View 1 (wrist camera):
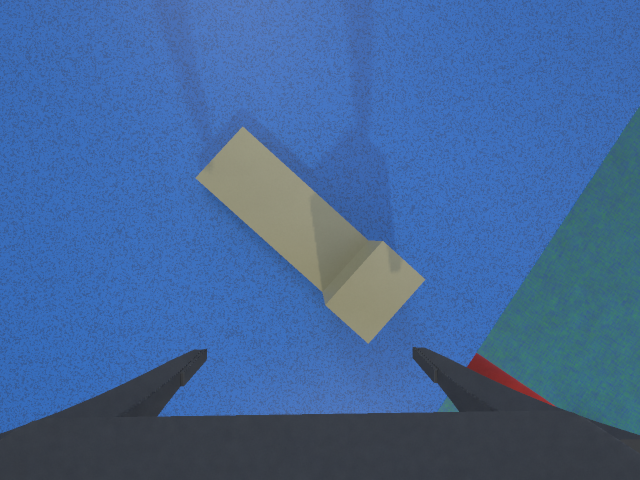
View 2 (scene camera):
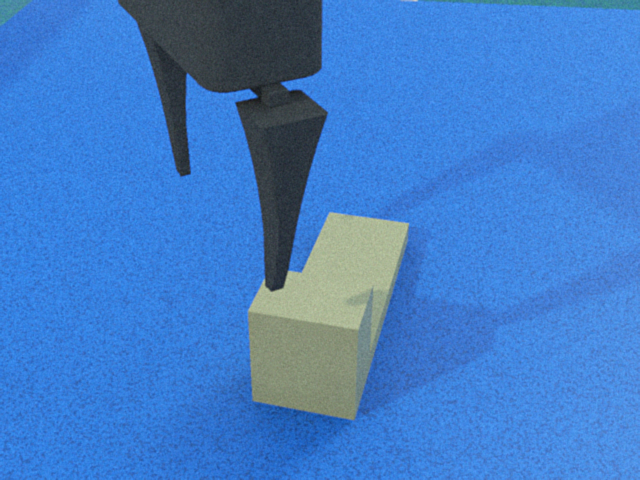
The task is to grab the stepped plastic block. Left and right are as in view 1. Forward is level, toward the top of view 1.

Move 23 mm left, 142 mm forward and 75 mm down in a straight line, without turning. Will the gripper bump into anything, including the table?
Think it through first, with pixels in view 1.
Path of the gripper's tip: [310, 353] to [281, 134]
Height above the table: 86 mm to 11 mm
After 58 mm, a finger hits the stepped plastic block at [387, 249].
Answer: Yes.
